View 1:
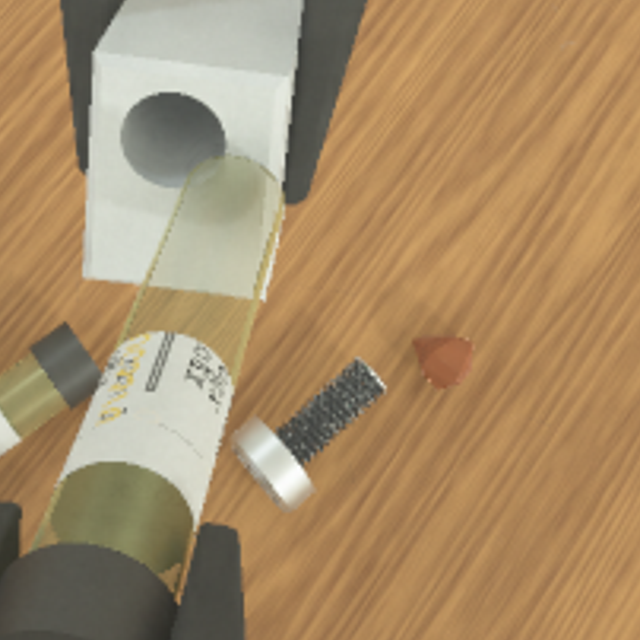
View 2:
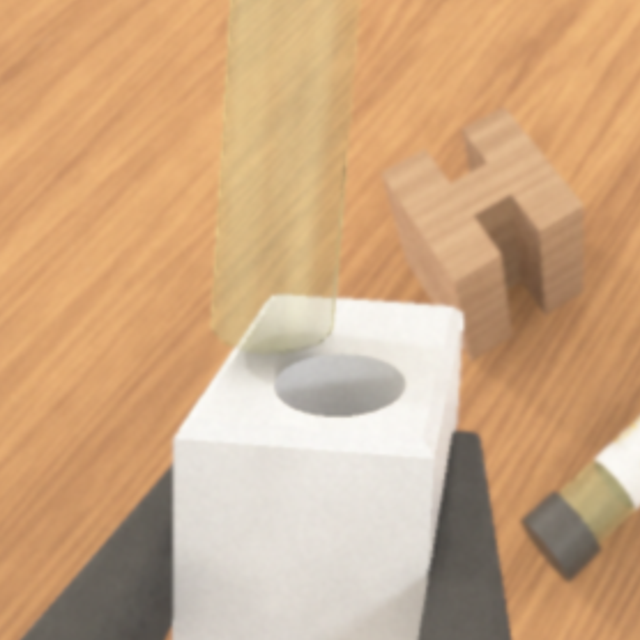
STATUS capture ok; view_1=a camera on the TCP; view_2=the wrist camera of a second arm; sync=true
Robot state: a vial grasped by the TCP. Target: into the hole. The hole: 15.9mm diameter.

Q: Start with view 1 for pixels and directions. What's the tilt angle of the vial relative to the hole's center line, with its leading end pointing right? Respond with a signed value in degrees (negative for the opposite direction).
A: +1
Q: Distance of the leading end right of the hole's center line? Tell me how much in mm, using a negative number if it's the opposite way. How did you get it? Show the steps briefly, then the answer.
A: Leading end at [234, 197], hole at [173, 141]
Gap along the axis ≈ 3.1 mm
Pushed straight in, it lands at [236, 188]
Its miss has a component of 75.7 px right
Scale that way ≈ 6.7 px/mm
Offset = 75.7 / 6.7 = 11.3 mm
So: +11.3
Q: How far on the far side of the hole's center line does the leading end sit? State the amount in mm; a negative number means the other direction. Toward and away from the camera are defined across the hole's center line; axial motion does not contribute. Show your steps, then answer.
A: View 1: leading end at [234, 197], hole at [173, 141]
View 2: leading end at [273, 331], hole at [340, 383]
Let g be the gap along the axis, d the offset away from view 1's camera, and s the offset to the right in view 1
s ≈ 11.3 mm
In view 1 it looks 4.4 mm out along the axis: 0.46 g + 0.88 d - 0.05 s = 4.4
In view 2 it looks 6.6 mm out along the axis: 0.88 g + 0.43 d + 0.19 s = 6.6
Solving: g = 3.1 mm, d = 4.0 mm
So: +4.0
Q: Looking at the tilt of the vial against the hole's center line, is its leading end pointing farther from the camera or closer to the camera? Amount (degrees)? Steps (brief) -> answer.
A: If it were straight, the vial would be seen about 29° from end-on
It's seen about 31° from end-on
Its back end leans 31 - 29 = 2° farther from the camera, so its leading end points closer to the camera
So: closer, 2°
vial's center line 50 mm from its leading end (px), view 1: [159, 413]
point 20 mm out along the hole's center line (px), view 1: [146, 205]
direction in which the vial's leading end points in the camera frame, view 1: [0.08, -0.38, 0.92]
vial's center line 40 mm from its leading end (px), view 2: [294, 22]
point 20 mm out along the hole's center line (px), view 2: [346, 228]
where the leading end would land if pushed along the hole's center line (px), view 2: [272, 353]
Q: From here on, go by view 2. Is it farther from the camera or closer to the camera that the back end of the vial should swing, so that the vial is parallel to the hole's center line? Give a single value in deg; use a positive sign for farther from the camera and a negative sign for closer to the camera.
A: -1
